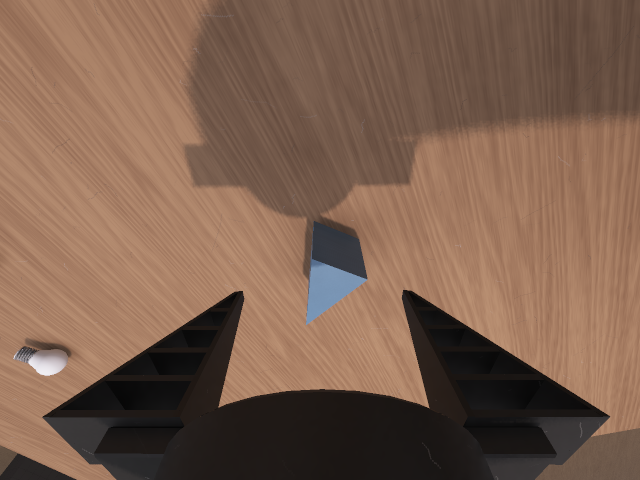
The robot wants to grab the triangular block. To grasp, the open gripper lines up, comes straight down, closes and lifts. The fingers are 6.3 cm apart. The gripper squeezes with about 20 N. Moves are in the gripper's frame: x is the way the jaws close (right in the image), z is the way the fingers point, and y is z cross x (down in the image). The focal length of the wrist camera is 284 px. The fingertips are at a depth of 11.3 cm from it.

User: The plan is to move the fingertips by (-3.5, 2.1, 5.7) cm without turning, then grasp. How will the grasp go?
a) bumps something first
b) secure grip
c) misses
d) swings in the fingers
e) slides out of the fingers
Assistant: a
